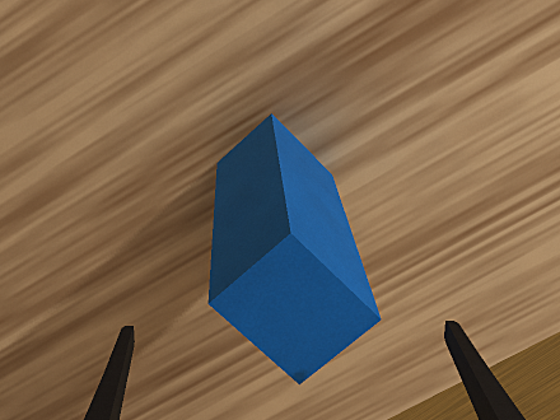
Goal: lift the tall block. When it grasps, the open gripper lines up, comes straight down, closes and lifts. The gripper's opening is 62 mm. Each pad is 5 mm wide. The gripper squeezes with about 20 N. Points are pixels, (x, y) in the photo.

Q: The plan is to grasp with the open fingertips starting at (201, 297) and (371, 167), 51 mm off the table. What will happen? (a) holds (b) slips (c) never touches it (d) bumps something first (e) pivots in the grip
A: a
